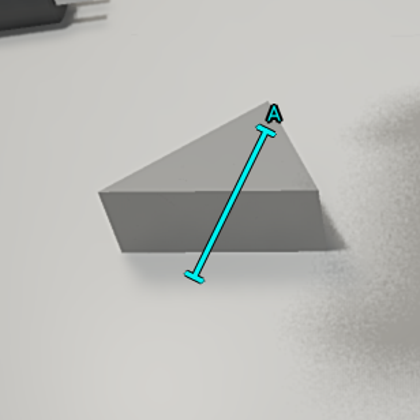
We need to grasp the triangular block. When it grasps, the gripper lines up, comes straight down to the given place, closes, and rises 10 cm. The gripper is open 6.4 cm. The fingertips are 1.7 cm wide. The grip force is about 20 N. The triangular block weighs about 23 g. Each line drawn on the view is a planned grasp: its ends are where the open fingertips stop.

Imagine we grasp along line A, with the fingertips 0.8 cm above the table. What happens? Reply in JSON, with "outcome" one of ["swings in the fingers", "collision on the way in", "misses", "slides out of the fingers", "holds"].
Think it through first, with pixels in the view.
Open fingertips: (194, 277) and (266, 130)
Way in: clear.
The fingers overlap it by 1.3 cm from their tips.
Width at the pads: 4.4 cm
Once gripped, the pads press on it head-on.
Weight: about 23 g
Center of mass: (237, 187), 0.6 cm horizontally from the middle of where it's gripped
The pads can hold that.
Answer: {"outcome": "holds"}
